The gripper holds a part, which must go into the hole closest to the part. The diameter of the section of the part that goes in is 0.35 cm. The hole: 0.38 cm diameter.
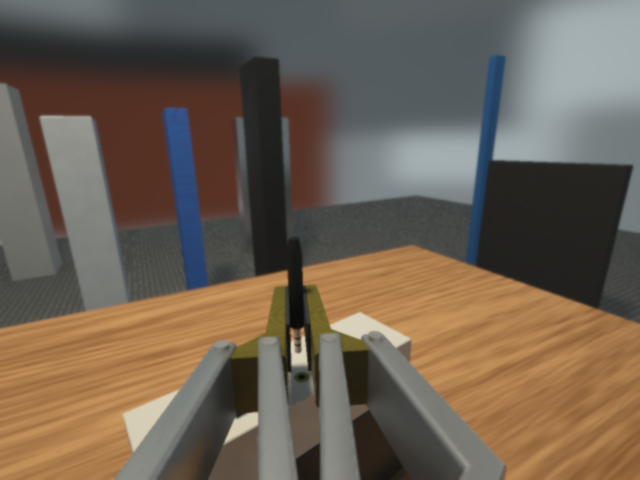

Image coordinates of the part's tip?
(298, 351)
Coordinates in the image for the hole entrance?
(301, 377)
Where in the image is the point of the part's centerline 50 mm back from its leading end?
(294, 251)
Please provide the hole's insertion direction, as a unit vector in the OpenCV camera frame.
[0.02, 0.96, 0.29]
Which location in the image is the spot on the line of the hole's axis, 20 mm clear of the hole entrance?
(300, 340)
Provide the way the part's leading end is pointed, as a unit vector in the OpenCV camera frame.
[0.02, 0.96, 0.29]
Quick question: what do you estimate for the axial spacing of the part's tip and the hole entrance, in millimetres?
11.9 mm
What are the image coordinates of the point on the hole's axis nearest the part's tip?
(300, 355)
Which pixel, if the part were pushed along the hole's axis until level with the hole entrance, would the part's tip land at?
(299, 373)
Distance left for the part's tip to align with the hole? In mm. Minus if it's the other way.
-1.2
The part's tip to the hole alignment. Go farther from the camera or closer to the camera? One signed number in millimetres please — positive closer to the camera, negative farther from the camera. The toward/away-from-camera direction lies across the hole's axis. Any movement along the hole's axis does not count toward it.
+2.9
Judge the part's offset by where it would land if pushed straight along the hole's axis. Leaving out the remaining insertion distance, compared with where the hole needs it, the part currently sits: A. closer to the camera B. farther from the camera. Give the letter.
B
